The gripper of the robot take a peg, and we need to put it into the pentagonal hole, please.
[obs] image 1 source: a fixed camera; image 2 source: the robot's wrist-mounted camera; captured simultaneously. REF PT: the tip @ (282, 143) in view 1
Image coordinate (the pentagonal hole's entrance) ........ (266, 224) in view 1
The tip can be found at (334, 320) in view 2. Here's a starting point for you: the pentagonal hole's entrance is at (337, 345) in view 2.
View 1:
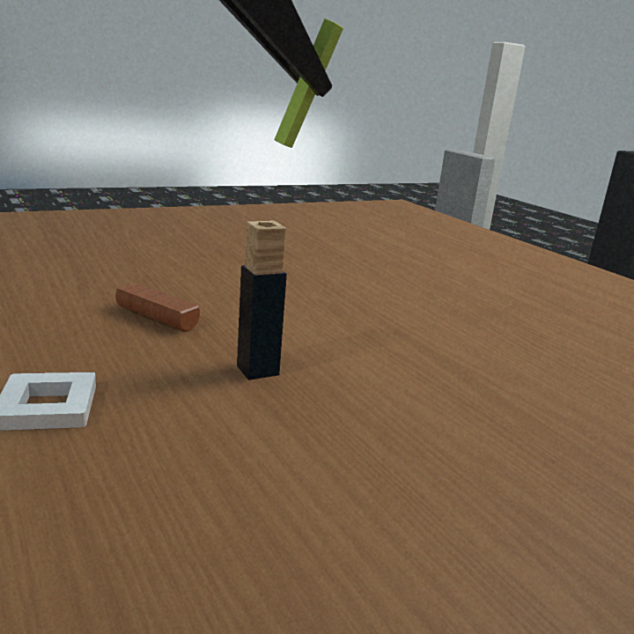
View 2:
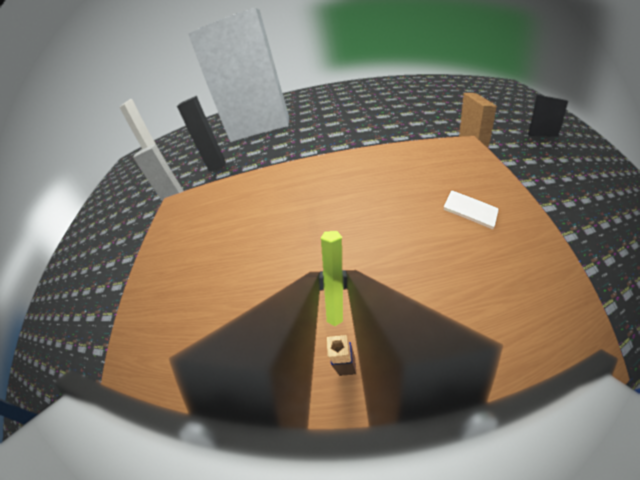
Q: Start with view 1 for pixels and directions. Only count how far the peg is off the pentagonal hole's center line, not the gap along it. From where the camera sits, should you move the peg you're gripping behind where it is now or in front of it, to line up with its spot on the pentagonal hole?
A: Behind
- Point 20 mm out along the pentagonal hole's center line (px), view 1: (268, 189)
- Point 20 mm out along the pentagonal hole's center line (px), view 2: (334, 338)
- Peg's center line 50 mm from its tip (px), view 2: (332, 260)
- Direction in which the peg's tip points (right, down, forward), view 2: [0.05, 0.85, 0.53]
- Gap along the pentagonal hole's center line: 46.0 mm
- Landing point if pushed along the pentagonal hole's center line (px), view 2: (342, 339)
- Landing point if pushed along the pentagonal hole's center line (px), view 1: (277, 226)
